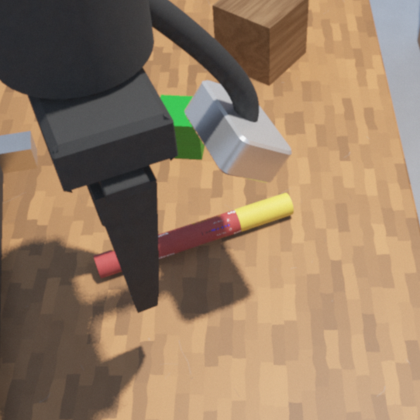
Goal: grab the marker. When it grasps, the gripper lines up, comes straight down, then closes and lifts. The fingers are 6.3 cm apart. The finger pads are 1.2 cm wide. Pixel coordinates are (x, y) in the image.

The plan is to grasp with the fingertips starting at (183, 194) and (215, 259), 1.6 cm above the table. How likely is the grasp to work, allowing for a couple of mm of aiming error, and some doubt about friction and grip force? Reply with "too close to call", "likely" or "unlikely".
unlikely
